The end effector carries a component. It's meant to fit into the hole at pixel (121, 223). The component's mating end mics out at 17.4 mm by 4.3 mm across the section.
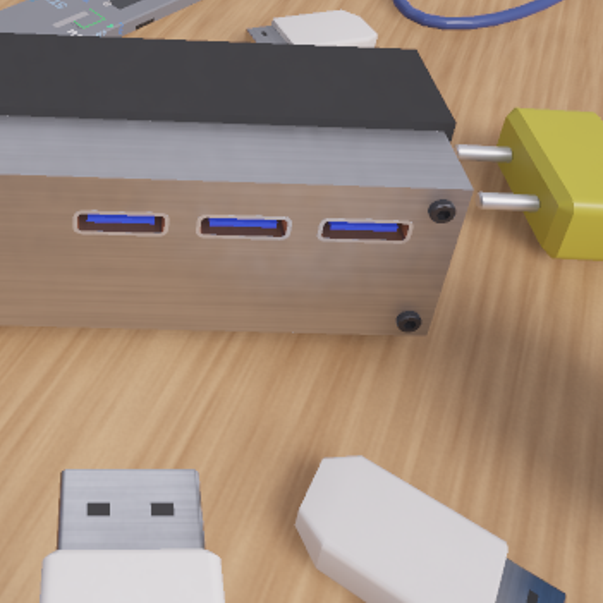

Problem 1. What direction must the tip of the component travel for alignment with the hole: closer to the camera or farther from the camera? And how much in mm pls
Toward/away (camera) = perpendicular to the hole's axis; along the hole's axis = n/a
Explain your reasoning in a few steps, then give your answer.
Tip at (129, 478), hole at (121, 223)
Gap along the axis ≈ 65.2 mm
Pushed straight in, it lands at (123, 136)
Its miss has a component of 86.6 px closer to the camera
Scale that way ≈ 3.81 px/mm
Offset = 86.6 / 3.81 = 22.7 mm
Final answer: 22.7 mm farther
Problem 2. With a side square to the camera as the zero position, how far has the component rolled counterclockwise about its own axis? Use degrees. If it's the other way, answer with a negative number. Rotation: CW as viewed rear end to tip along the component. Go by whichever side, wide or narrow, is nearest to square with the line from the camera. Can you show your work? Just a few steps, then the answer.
Across its tip, its midline runs from (60, 478) to (198, 477)
Square to the camera, that would run from (60, 479) to (198, 476)
So it's rolled about 2° clockwise
Final answer: -2
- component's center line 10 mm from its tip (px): (130, 565)
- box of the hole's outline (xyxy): [76, 213, 165, 233]
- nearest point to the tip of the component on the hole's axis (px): (124, 576)
